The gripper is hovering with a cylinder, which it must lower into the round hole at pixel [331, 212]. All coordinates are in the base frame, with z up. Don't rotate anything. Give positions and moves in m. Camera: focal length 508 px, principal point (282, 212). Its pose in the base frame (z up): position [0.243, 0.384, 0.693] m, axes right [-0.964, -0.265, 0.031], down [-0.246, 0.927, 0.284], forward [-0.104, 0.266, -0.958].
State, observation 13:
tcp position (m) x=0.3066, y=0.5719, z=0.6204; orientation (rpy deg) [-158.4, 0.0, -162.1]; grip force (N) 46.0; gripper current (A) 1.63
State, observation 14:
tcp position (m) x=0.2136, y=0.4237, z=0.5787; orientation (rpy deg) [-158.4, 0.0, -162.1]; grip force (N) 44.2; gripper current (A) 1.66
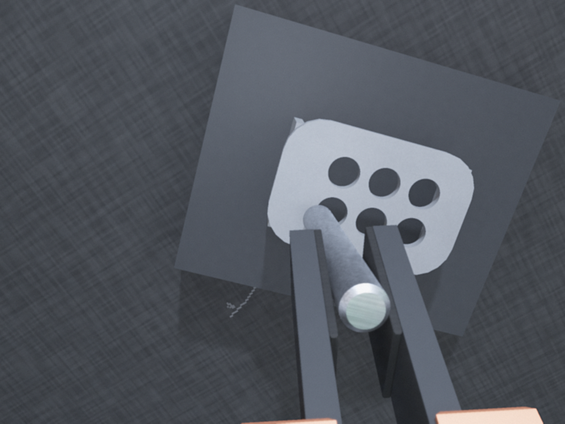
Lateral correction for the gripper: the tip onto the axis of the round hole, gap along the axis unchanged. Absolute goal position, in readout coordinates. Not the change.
x=0.2092, y=0.4210, z=0.5787
